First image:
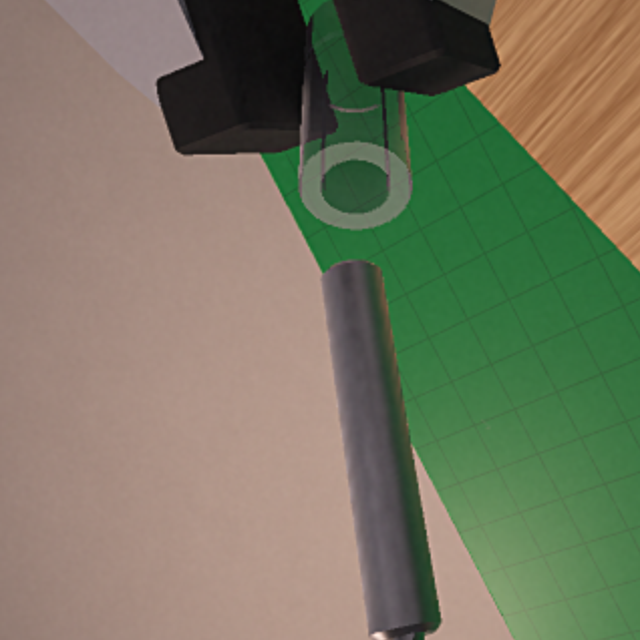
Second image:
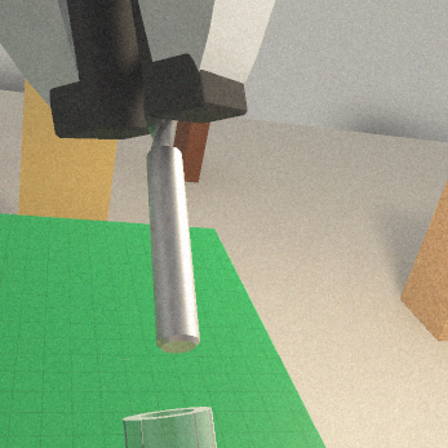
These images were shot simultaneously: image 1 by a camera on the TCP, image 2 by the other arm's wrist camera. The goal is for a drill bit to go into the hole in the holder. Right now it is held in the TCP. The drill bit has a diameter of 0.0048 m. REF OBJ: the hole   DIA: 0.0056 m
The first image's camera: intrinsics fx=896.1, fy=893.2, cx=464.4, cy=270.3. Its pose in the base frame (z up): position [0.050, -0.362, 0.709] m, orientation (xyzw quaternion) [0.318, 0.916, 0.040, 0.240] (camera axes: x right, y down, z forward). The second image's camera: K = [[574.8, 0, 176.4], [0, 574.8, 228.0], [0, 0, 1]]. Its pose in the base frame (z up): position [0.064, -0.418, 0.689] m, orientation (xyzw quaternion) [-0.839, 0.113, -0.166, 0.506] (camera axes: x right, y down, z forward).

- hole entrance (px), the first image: (355,187)
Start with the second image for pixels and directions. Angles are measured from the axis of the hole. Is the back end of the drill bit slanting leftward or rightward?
It slants rightward.
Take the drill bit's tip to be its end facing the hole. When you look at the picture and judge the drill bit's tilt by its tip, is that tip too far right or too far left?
The tip is too far left.
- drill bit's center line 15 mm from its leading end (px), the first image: (379,458)
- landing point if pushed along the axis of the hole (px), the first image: (349,216)
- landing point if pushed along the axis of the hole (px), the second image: (185,409)
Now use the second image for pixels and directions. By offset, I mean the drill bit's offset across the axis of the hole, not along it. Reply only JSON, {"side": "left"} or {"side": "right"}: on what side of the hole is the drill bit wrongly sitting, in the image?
{"side": "right"}
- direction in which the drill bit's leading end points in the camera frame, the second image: [0.07, 0.84, -0.53]
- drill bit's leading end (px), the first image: (350,271)
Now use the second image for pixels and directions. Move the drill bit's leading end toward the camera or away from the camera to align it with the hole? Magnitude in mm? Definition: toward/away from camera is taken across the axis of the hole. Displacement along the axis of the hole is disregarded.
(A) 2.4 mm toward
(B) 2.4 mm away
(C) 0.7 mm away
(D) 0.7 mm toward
A
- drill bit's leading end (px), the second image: (178,347)
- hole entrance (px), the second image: (167,413)
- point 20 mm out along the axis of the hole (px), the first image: (359,383)
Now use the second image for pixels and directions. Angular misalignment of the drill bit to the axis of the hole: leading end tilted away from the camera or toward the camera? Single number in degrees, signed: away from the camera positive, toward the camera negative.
-19
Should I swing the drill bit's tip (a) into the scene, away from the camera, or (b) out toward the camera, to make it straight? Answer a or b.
a
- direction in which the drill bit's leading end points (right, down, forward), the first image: [-0.19, -0.88, 0.44]
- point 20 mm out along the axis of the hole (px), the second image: (146,223)
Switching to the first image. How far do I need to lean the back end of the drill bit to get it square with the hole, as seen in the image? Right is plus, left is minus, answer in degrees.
-7°
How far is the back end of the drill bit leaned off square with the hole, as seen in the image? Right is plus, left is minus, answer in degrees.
7°
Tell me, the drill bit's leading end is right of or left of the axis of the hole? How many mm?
0.5 mm left
